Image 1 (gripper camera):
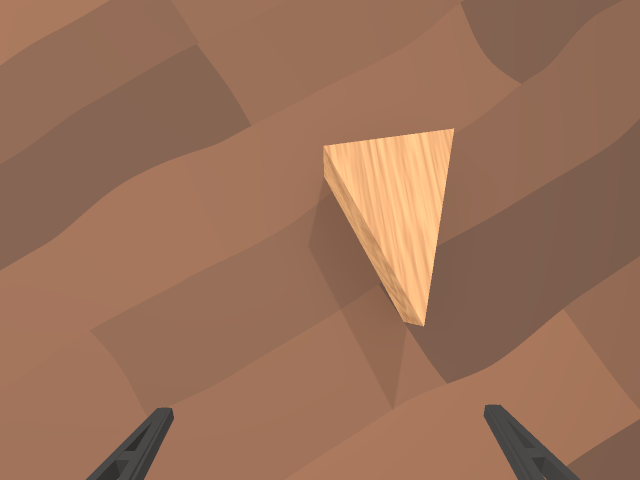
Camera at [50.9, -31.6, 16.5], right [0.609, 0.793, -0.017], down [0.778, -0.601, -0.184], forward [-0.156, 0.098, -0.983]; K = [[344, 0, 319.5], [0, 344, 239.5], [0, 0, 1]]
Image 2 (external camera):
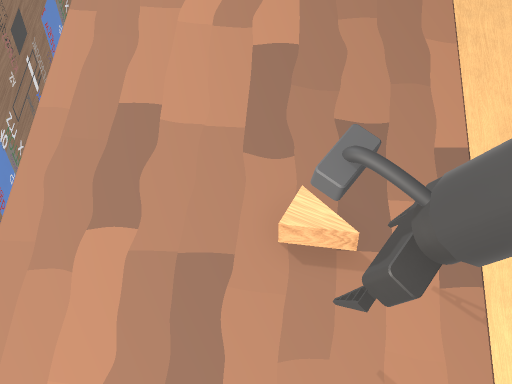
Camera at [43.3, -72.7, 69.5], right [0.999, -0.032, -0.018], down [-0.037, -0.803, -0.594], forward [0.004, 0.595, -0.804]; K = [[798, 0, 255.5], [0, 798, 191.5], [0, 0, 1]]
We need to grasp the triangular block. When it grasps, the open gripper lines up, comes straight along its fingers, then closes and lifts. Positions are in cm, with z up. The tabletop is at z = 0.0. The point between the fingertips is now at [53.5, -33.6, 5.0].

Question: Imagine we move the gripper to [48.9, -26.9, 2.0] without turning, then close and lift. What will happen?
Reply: It's held firmly, and lifts cleanly.
